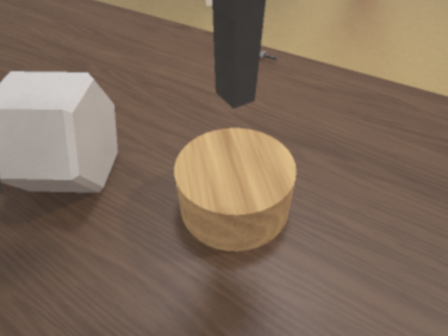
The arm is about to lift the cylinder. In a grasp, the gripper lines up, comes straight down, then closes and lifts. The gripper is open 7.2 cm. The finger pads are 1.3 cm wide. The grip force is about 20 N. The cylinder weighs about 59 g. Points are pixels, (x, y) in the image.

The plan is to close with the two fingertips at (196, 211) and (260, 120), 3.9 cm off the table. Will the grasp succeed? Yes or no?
No
